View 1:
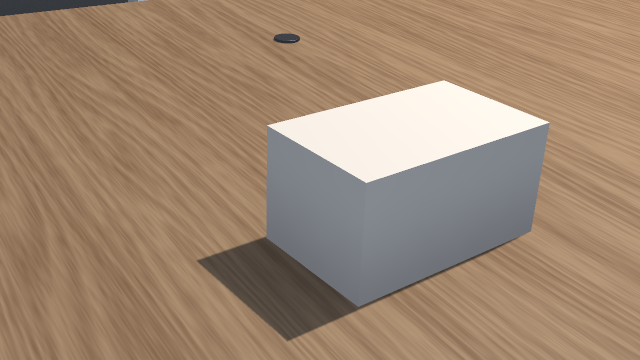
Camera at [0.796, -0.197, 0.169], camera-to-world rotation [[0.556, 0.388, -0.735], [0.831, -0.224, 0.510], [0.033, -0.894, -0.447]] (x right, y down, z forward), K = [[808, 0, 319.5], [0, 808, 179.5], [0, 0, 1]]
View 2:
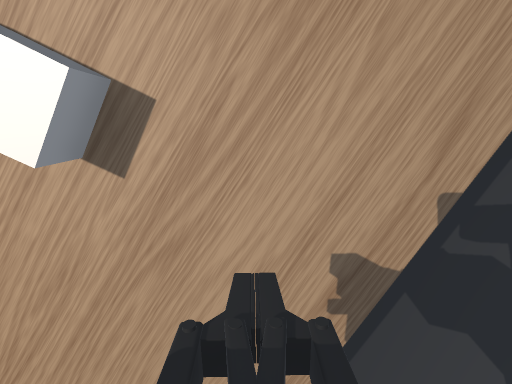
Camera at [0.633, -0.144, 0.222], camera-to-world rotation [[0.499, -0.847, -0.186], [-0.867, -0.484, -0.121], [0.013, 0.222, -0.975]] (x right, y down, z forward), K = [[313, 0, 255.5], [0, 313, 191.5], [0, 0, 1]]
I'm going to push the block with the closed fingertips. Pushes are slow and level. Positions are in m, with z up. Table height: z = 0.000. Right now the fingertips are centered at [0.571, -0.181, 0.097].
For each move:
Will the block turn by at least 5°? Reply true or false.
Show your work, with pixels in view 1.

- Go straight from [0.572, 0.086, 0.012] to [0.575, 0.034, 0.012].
Center of mass: [405, 181]
Path: [544, 157] to [468, 185]
The line of the push goes through the center of mass.
That leaves almost no lever to turn it.
Answer: false
